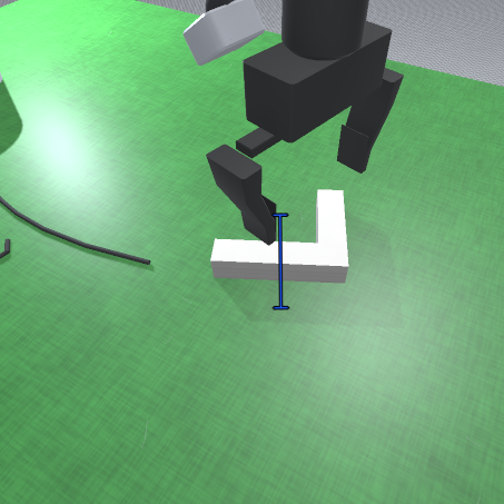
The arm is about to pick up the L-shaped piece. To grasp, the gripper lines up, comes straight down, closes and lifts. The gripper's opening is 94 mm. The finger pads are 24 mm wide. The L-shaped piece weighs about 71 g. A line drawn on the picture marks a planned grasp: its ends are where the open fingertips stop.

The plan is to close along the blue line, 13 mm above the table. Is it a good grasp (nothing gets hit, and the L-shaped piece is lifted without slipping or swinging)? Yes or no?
Yes
